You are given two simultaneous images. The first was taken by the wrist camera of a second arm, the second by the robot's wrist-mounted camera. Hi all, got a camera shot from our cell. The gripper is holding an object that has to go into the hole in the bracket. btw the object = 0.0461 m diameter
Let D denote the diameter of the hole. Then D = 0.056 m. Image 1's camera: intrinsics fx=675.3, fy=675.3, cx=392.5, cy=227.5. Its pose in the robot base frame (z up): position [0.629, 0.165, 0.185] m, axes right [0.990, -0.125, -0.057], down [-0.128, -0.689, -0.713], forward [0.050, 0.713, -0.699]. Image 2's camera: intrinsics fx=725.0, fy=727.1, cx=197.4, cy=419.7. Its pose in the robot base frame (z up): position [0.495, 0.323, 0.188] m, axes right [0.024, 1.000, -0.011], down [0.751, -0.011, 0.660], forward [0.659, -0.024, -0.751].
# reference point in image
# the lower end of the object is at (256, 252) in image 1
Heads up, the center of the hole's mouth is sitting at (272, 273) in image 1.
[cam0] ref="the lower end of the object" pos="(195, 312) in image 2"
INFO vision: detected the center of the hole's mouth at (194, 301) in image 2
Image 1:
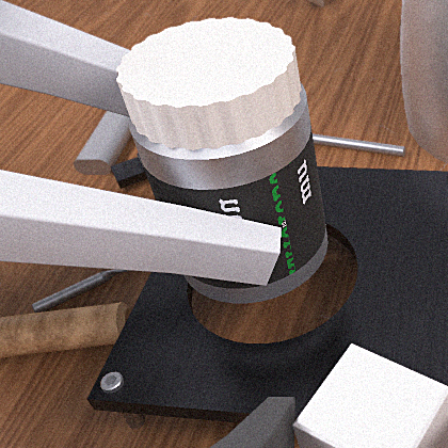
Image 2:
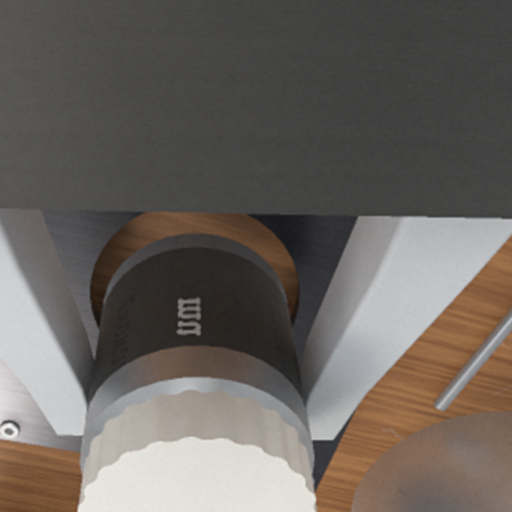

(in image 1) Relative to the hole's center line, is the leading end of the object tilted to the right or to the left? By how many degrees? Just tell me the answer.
1.3° left
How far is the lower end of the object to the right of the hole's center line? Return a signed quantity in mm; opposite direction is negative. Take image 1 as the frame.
-3.3
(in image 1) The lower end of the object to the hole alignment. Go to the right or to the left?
Right
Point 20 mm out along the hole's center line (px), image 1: (261, 230)
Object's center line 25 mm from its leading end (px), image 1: (240, 191)
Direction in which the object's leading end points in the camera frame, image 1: [0.04, 0.73, 0.68]
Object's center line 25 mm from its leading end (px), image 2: (196, 374)
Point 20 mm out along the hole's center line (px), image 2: (193, 345)
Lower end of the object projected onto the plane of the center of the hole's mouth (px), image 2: (195, 290)
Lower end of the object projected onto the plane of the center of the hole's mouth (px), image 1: (262, 274)
